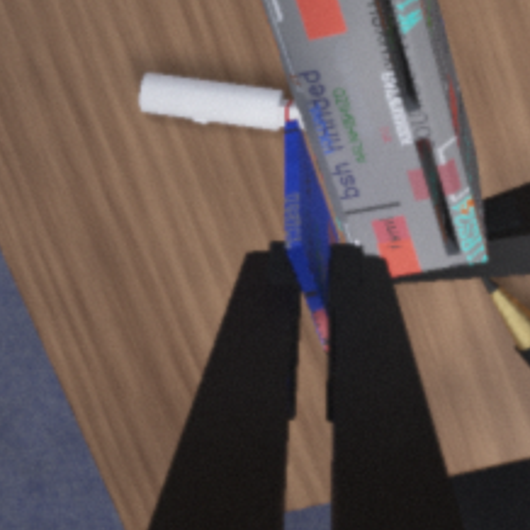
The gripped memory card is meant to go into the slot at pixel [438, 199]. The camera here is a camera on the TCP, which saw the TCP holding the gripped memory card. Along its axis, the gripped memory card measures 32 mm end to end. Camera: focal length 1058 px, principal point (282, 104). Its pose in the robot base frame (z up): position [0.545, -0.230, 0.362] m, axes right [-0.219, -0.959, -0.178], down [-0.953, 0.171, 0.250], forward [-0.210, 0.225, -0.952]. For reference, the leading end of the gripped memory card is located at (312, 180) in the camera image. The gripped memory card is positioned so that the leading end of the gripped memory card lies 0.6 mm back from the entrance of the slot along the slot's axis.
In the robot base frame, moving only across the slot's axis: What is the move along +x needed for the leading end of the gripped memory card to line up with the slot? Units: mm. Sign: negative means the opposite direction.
-7.7
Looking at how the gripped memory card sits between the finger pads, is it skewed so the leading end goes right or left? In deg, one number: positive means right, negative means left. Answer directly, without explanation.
-2.8
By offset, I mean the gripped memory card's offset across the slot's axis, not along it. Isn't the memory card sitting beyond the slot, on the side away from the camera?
No
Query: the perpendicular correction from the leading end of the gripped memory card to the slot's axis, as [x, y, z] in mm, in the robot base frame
[-7.7, -18.8, -2.7]
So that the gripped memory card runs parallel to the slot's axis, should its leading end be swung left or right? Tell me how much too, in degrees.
Right, 5.6 deg
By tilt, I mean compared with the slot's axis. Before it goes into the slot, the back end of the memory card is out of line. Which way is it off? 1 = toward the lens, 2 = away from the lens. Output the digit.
1
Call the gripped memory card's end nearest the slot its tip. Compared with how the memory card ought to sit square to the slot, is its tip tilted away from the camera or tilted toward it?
Away from the camera
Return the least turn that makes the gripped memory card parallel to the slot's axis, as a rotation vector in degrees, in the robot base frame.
[-6, -2, -2]
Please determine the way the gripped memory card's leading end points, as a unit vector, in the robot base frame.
[0.29, 0.11, -0.95]
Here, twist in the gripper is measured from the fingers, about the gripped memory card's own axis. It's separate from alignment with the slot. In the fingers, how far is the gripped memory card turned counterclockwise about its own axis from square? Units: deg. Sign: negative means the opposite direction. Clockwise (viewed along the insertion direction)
17.5
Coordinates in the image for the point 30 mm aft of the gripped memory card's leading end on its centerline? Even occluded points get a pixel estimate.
(318, 304)
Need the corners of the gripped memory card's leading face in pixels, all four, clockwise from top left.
(284, 120), (297, 117), (338, 236), (326, 239)
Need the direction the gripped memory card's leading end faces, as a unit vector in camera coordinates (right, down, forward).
[0.00, -0.50, 0.87]
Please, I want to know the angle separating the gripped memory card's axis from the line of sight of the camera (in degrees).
34.0 deg
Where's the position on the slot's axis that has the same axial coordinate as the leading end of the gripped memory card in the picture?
(438, 201)
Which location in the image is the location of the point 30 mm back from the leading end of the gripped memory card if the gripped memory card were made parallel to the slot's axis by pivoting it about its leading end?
(296, 314)
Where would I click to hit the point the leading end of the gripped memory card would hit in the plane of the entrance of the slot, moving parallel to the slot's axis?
(312, 178)
